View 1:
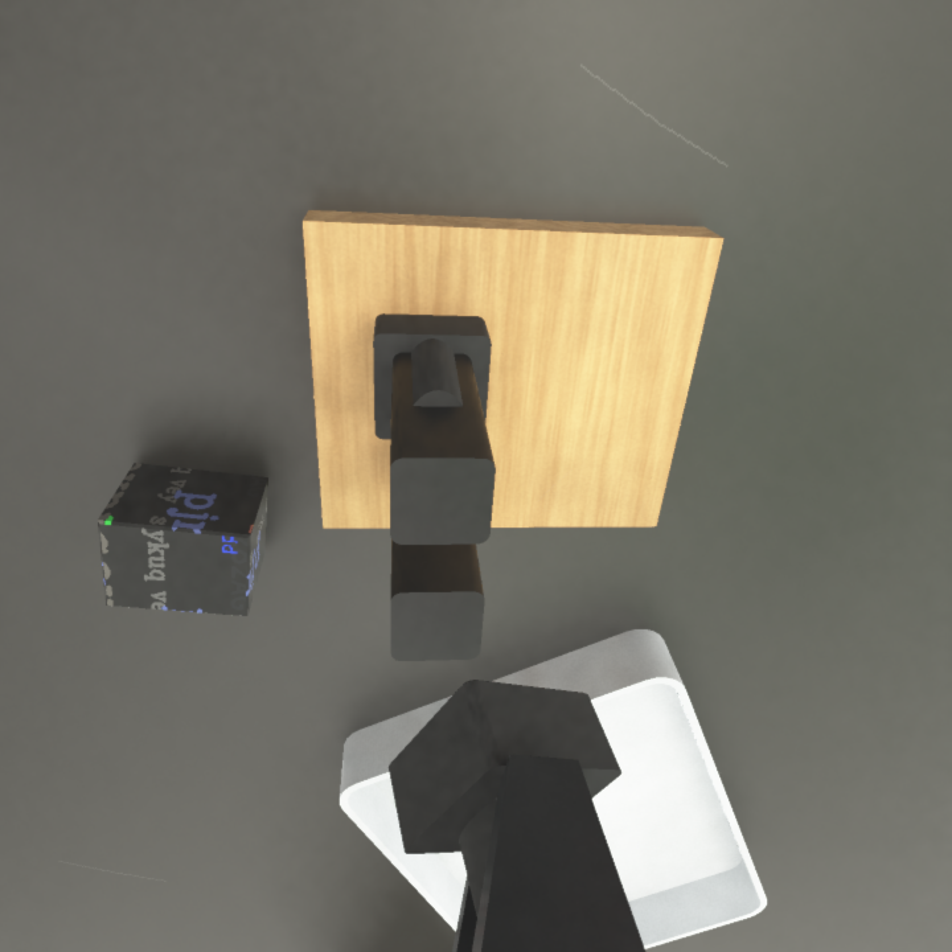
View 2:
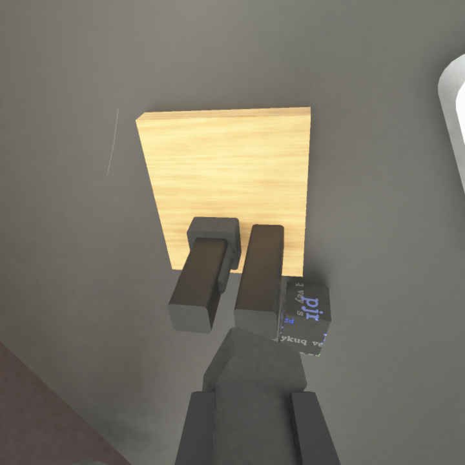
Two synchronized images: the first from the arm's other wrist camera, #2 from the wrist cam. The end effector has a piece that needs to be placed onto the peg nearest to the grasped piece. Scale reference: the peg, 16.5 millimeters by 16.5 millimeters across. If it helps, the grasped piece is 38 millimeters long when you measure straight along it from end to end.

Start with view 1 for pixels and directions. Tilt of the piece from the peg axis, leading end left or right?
left

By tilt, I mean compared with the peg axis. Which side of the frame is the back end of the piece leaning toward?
Right

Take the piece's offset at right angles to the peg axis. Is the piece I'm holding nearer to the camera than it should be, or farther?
It's farther than it should be.

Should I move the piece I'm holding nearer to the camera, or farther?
I should move it nearer.

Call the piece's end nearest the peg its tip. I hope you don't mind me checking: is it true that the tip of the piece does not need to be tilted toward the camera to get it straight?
Yes

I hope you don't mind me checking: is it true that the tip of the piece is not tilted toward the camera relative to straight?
No

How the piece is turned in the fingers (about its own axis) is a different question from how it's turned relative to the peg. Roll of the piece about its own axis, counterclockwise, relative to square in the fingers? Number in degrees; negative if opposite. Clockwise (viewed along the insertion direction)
-24

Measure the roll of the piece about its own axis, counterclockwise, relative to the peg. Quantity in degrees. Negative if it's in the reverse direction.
-28

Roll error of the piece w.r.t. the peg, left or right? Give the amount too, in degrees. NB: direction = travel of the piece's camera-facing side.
right, 28°

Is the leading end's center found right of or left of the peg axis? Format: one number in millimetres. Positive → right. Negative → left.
7.0
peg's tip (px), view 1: x=436, y=627
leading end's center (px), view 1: x=489, y=730
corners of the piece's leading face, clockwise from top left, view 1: x=467, y=677, x=592, y=692, x=506, y=772, x=383, y=768
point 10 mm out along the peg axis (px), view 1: x=439, y=669
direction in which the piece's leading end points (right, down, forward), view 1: [-0.27, -0.66, 0.70]
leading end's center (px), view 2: x=250, y=363
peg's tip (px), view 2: x=255, y=324
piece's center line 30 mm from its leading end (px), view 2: x=256, y=457
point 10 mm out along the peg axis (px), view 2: x=252, y=346
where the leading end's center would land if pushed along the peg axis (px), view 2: x=257, y=312
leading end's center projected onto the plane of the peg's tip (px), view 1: x=476, y=631

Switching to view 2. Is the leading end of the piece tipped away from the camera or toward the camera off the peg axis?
away

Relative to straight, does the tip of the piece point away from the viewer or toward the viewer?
away
